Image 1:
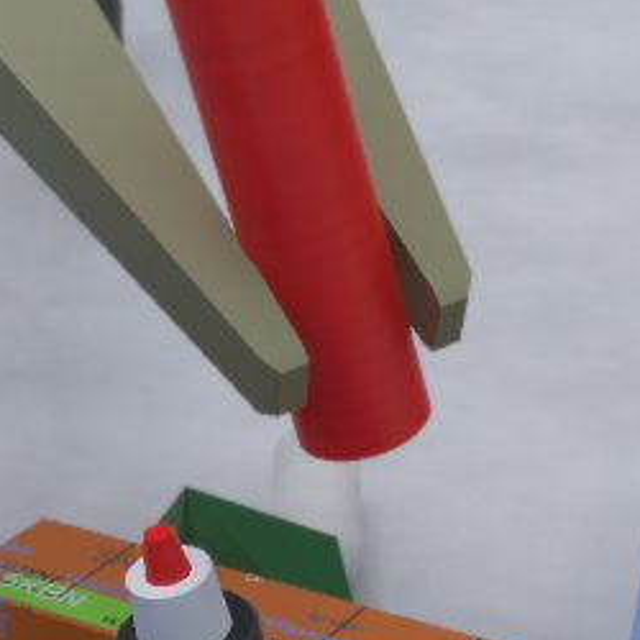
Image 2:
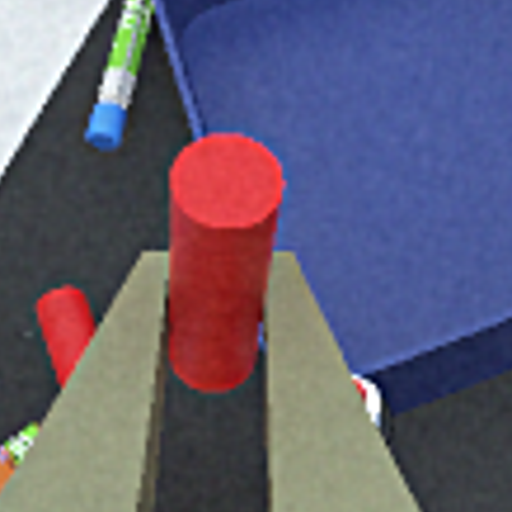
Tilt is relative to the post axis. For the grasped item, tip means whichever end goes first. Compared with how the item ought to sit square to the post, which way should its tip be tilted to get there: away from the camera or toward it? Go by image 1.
Away from the camera

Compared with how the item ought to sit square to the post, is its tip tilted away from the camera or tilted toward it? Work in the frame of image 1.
Toward it

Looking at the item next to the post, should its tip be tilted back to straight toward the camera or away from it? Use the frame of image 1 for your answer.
Its tip should be tilted back away from the camera.

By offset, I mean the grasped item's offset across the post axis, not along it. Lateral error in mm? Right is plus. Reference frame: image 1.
24 mm

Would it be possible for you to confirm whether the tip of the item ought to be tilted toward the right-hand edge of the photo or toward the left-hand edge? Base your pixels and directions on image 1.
It ought to be tilted toward the left-hand edge.

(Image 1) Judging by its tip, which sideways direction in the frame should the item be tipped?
Left

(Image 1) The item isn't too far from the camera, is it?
Yes, it is.
